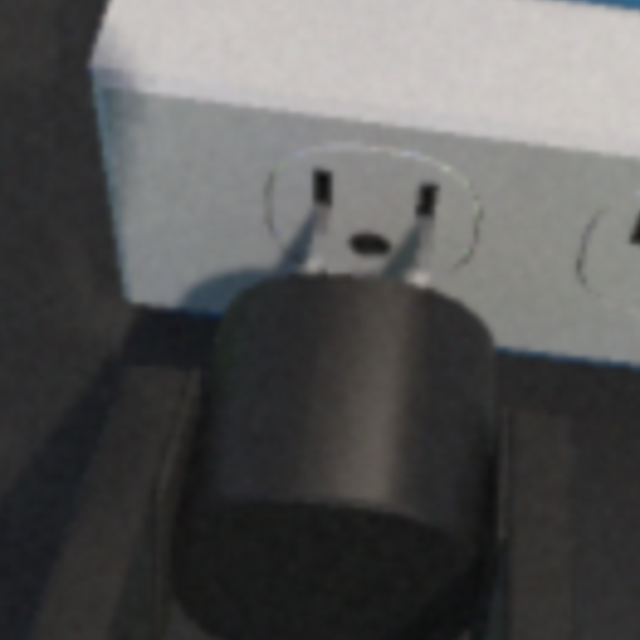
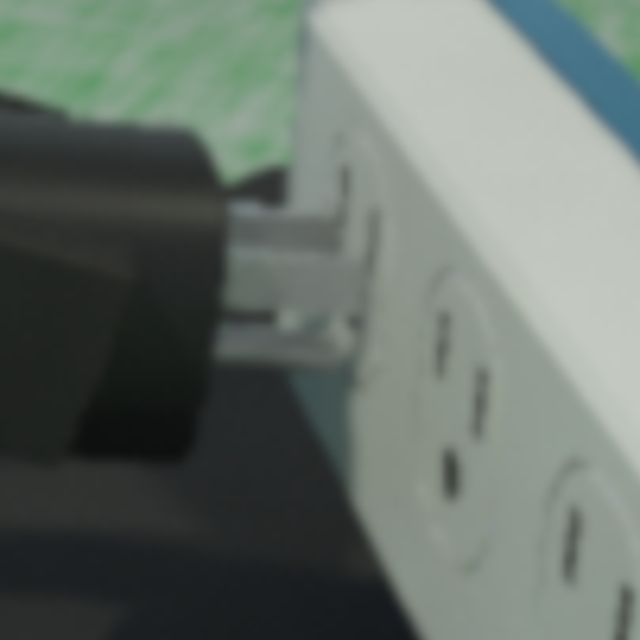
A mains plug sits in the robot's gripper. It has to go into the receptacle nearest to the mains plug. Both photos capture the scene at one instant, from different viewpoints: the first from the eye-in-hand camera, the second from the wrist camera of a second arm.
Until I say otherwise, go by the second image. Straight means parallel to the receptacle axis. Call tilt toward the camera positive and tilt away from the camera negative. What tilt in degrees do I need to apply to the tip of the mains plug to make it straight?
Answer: +3°

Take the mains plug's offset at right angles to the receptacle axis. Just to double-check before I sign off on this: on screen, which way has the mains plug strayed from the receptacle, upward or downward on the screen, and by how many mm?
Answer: Downward, 5.4 mm

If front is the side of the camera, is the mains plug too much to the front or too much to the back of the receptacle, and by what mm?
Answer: Too much to the back, 1.9 mm.

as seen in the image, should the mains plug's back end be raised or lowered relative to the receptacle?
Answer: it should be lowered.
